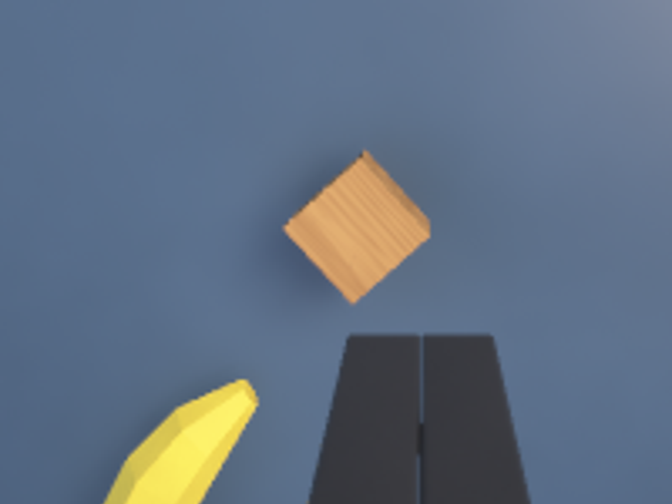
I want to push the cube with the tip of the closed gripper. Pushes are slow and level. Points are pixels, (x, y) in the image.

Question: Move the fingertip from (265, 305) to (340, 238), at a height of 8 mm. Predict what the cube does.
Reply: It slides along with almost no turn.
